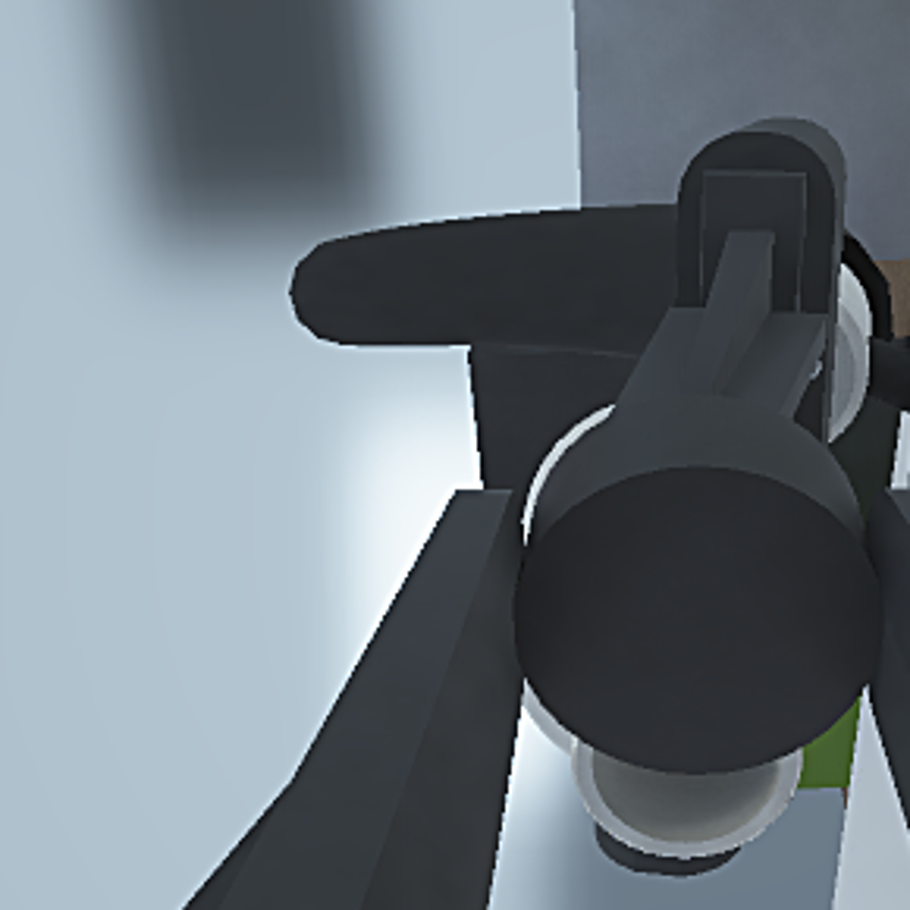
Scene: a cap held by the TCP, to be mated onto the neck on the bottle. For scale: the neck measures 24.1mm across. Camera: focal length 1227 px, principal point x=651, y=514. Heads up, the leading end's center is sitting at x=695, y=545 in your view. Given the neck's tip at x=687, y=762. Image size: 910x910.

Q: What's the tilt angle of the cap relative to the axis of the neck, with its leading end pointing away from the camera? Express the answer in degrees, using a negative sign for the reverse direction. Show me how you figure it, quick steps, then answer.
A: Leading end at x=695, y=545
10 mm back along its center line: x=696, y=608
If it were straight, that would be at x=701, y=591
The difference has a component of 17.0 px away from the camera
At about 11.3 px/mm, that's 17.0 / 11.3 = 1.5 mm
Its rear end leans asin(1.5 / 10) = 9° that way, so its leading end points toward the camera
Answer: -9
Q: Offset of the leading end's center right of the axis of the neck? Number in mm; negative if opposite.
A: 2.9
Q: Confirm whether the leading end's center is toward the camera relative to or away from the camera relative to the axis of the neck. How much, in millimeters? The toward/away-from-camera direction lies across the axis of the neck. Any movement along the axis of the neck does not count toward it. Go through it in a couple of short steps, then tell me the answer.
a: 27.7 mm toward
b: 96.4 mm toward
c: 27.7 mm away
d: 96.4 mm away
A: Leading end at x=695, y=545, neck at x=687, y=762
Gap along the axis ≈ 9.5 mm
Pushed straight on, it lands at x=690, y=508
Its miss has a component of 251.6 px toward the camera
Scale that way ≈ 9.08 px/mm
Offset = 251.6 / 9.08 = 27.7 mm
Answer: a
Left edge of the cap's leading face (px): x=531, y=557
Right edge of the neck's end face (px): x=798, y=751
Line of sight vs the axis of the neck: 32 deg
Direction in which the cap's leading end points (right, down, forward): [0.02, -0.49, 0.87]
